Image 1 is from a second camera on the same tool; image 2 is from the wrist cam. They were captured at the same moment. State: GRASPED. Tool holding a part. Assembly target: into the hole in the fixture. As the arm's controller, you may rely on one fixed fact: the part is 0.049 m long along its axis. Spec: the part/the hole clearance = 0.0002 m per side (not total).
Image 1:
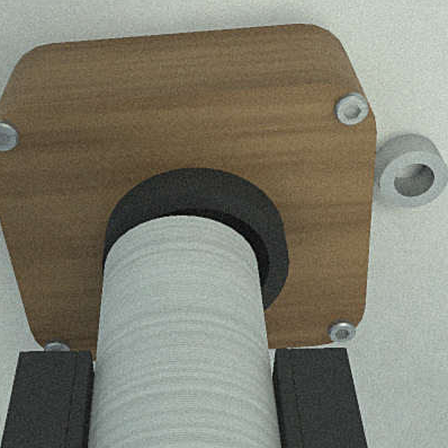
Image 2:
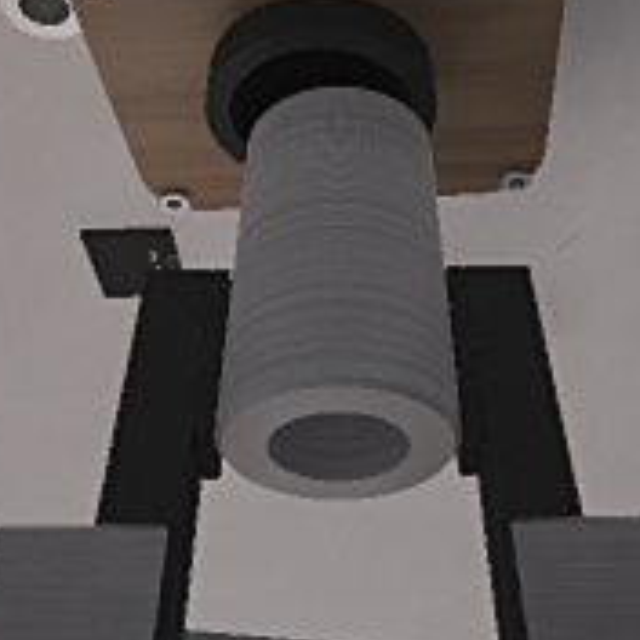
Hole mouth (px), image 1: [195, 268]
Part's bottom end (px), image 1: [181, 273]
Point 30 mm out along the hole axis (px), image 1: [198, 381]
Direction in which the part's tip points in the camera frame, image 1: [-0.03, -0.62, 0.78]
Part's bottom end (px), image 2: [339, 155]
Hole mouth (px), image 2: [321, 114]
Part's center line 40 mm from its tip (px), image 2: [338, 377]
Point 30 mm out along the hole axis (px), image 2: [320, 271]
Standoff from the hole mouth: 5.8 mm
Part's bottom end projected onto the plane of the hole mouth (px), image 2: [339, 128]
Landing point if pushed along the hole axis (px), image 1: [181, 254]
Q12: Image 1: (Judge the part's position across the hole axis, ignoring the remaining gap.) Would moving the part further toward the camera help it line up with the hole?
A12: No
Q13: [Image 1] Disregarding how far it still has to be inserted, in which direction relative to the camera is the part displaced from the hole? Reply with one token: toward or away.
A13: toward
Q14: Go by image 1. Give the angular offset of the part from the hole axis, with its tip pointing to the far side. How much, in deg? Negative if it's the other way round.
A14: -5
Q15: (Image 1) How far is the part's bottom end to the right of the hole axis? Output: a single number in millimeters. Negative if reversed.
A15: -3.0
